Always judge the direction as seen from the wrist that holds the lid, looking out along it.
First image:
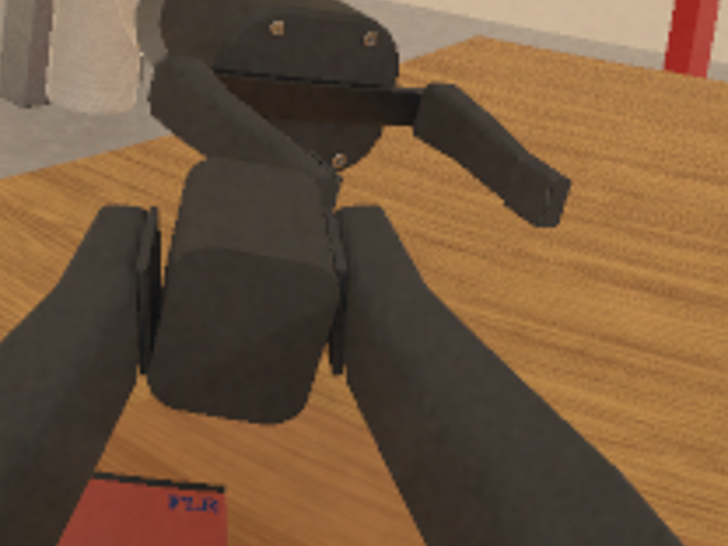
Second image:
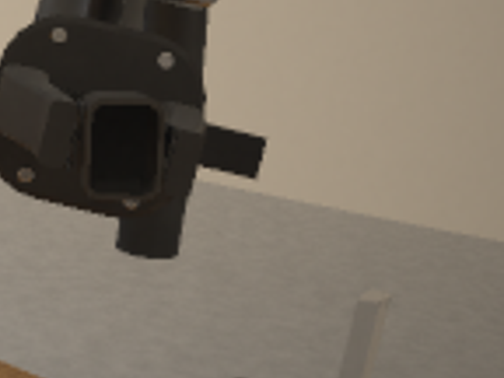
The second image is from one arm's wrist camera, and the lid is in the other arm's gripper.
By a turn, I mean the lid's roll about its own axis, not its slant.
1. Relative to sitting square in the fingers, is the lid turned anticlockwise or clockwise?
Clockwise
